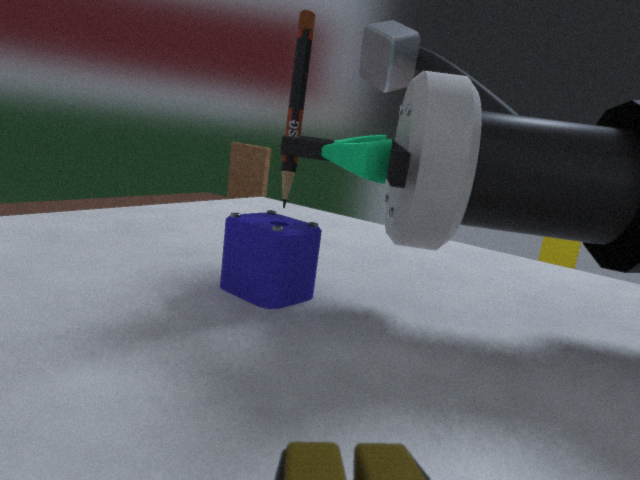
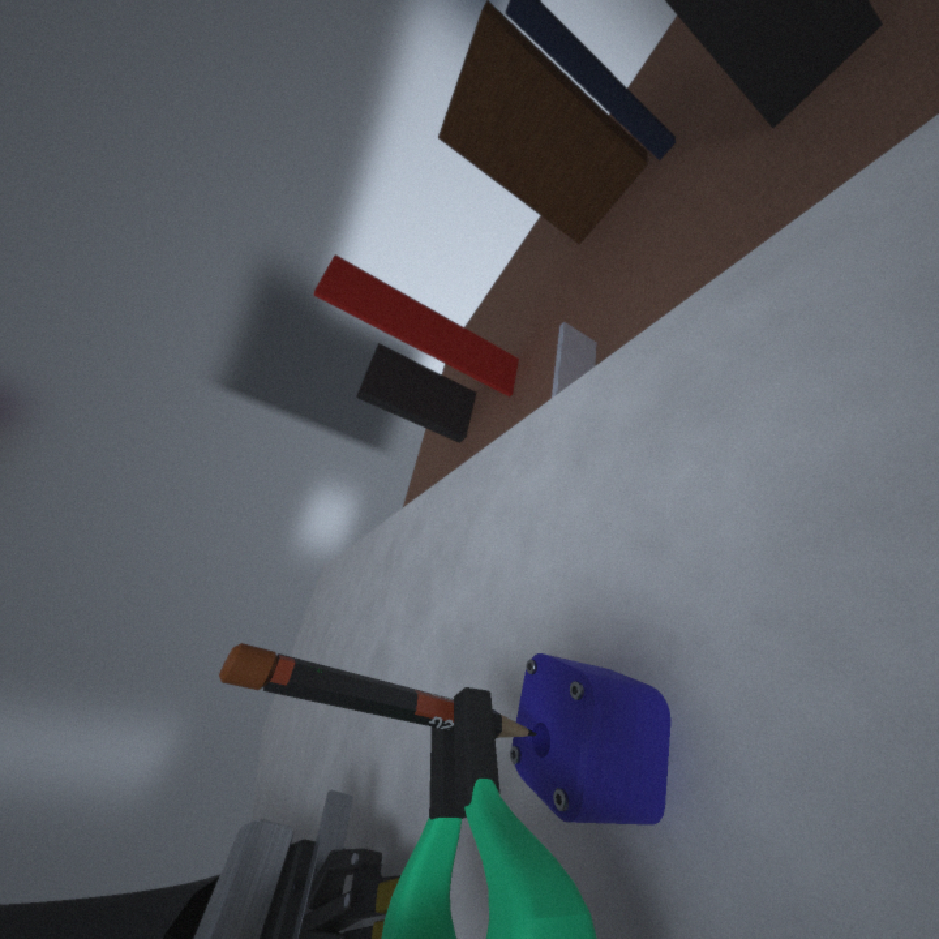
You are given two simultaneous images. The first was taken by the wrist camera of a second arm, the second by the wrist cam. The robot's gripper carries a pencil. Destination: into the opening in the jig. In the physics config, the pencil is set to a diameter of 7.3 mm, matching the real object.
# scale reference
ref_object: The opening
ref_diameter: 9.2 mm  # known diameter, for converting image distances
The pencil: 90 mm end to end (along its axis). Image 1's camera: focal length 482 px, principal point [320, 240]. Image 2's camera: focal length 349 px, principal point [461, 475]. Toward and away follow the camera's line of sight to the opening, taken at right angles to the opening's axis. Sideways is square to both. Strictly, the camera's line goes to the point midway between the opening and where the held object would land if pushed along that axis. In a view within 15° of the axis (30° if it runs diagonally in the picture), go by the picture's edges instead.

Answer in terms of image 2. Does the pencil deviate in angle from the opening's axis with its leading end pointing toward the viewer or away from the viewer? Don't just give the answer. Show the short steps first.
Leading end at [535, 734]
50 mm back along its center line: [395, 701]
If it were straight, that would be at [380, 713]
The difference has a component of 9.6 px toward the viewer
At about 1.25 px/mm, that's 9.6 / 1.25 = 7.7 mm
Its tail end leans asin(7.7 / 50) = 9° that way, so its leading end points away from the viewer
=> away

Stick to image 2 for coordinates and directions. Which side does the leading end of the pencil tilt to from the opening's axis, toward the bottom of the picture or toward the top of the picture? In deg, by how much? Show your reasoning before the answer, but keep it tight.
Leading end at [535, 734]
50 mm back along its center line: [395, 701]
If it were straight, that would be at [380, 713]
The difference has a component of 13.6 px toward the top of the picture
At about 4.78 px/mm, that's 13.6 / 4.78 = 2.8 mm
Its tail end leans asin(2.8 / 50) = 3° that way, so its leading end points toward the bottom of the picture
=> 3° down

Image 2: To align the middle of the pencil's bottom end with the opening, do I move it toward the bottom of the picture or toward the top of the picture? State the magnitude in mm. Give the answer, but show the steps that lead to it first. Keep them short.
Leading end at [535, 734], opening at [541, 739]
Gap along the axis ≈ 6.4 mm
Pushed straight in, it lands at [552, 736]
Its miss has a component of 4.5 px toward the top of the picture
Scale that way ≈ 3.92 px/mm
Offset = 4.5 / 3.92 = 1.1 mm
=> 1.1 mm down

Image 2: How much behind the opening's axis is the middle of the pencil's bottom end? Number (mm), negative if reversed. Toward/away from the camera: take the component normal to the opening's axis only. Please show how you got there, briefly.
Image 2: leading end at [535, 734], opening at [541, 739]
Image 1: leading end at [283, 208], opening at [279, 223]
Let g be the gap along the axis, d the offset away from image 2's camera, and s the offset downward in image 2
s ≈ -1.2 mm
In image 2 it looks 1.5 mm out along the axis: 0.78 g + 0.63 d = 1.5
In image 1 it looks 7.3 mm out along the axis: 0.98 g - 0.18 d - 0.08 s = 7.3
Solving: g = 6.3 mm, d = -5.5 mm
=> -5.5
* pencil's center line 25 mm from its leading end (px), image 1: [290, 154]
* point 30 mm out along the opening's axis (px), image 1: [286, 157]
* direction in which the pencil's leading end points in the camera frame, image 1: [-0.13, 0.99, 0.06]
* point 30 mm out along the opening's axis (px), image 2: [459, 728]
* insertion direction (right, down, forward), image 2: [0.87, 0.35, 0.33]
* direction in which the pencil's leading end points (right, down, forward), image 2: [0.78, 0.47, 0.41]
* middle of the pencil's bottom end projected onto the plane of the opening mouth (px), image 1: [282, 221]
